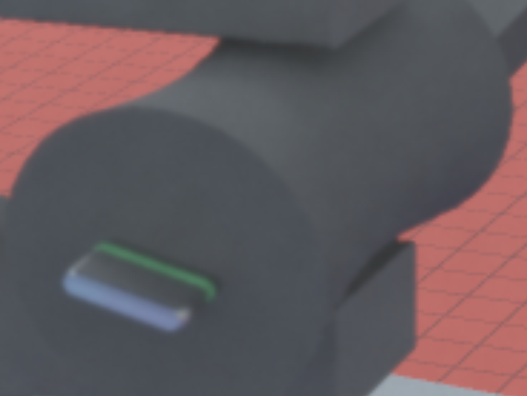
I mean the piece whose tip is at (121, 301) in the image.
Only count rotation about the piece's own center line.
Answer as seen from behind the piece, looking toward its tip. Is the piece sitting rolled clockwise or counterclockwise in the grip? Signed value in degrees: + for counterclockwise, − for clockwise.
14
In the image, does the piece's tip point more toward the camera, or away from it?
Toward
